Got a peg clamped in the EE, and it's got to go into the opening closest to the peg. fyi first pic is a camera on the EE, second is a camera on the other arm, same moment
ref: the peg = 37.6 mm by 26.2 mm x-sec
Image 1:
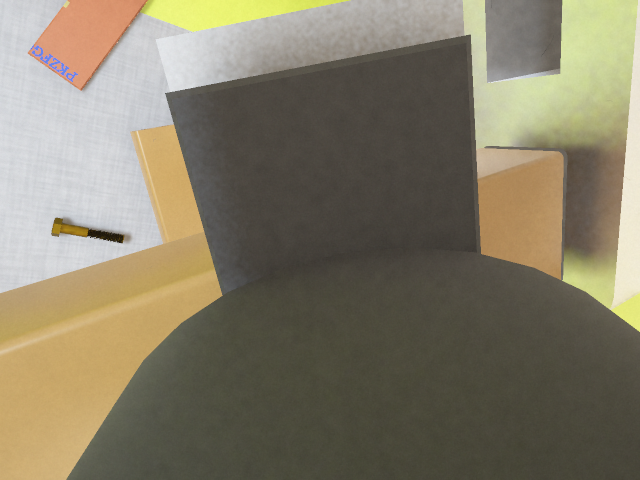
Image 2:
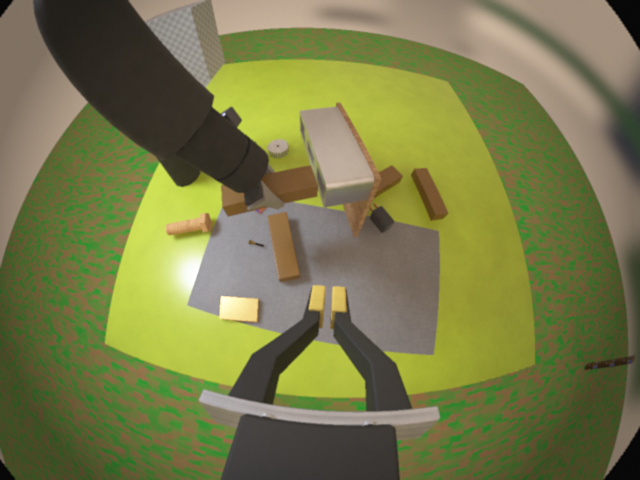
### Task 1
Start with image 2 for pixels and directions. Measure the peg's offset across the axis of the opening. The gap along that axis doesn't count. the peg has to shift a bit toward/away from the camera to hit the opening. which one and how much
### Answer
away, 3 mm

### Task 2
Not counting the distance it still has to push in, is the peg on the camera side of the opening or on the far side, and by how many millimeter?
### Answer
On the camera side, 3 mm.

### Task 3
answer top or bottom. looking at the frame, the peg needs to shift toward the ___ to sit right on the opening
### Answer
bottom

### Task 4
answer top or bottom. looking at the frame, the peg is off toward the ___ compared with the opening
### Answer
top

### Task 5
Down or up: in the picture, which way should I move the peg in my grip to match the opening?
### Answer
down
